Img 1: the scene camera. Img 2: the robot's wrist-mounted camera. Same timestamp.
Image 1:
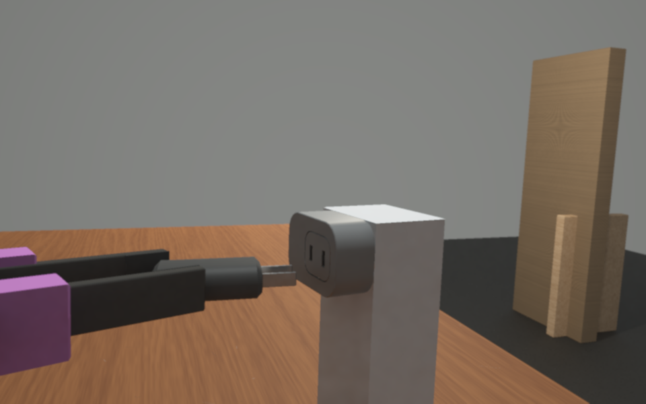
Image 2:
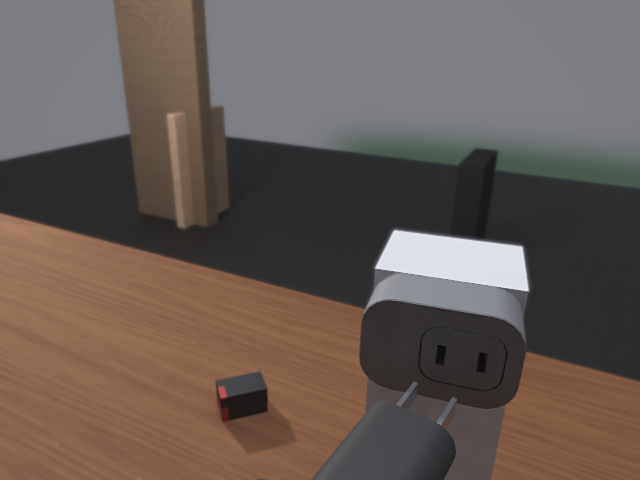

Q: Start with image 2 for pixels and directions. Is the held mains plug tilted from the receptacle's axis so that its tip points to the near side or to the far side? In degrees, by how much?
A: near side, 1°

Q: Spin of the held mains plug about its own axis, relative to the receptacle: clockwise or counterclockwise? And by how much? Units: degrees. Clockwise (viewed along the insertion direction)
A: 0°

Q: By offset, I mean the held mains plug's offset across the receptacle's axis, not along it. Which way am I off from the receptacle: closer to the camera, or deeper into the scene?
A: Deeper into the scene.

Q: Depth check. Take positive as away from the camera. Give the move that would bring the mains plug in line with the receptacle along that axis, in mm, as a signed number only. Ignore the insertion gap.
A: -10.0

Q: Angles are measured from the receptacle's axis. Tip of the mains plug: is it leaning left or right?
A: Right.

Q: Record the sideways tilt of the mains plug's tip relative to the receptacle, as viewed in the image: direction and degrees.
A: Right, 16°
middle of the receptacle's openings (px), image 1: (316, 255)
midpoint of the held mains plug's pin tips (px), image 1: (294, 275)
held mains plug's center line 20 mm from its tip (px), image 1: (251, 277)
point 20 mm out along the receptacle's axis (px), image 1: (277, 259)
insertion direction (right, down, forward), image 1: [0.89, -0.03, 0.46]
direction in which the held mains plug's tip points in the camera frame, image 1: [0.98, -0.02, 0.20]
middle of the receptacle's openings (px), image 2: (461, 359)
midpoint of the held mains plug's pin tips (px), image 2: (434, 397)
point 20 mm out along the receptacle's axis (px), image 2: (457, 399)
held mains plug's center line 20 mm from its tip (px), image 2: (407, 437)
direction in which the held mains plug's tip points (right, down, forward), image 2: [0.56, -0.33, 0.76]
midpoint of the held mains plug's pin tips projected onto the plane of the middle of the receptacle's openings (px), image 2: (437, 381)
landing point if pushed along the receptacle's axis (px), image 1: (310, 273)
